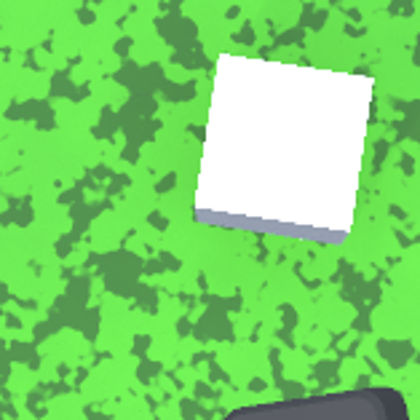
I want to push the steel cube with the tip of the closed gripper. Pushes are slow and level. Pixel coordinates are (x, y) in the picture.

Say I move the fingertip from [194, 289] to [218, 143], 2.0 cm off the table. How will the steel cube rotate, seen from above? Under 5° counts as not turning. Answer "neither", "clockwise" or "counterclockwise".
clockwise
